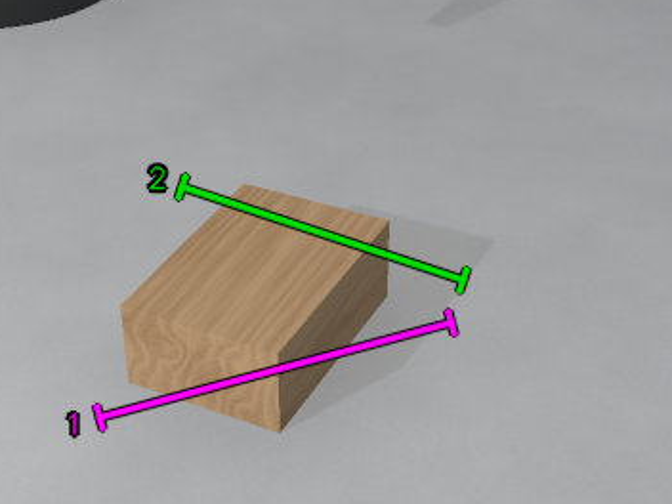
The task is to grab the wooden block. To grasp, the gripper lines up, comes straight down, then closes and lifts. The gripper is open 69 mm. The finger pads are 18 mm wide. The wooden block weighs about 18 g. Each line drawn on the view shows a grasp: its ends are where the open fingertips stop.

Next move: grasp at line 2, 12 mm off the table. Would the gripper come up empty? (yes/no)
no
